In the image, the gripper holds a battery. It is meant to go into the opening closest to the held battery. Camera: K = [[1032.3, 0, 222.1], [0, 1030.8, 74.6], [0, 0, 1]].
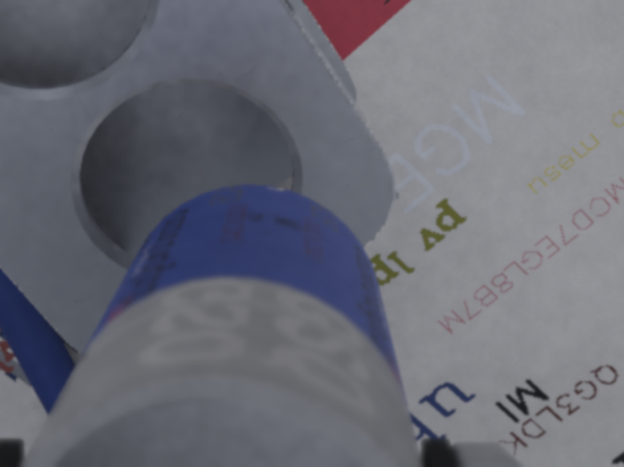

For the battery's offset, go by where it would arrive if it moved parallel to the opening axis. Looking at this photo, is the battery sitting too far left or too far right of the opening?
It's sitting too far right.

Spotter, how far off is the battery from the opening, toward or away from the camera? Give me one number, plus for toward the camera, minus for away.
-2.1 mm

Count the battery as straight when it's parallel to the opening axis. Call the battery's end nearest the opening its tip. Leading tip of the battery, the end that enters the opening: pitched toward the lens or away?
Away

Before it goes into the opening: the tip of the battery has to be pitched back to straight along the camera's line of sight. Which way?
Toward the lens

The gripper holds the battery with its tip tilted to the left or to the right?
The tip is tilted to the right.
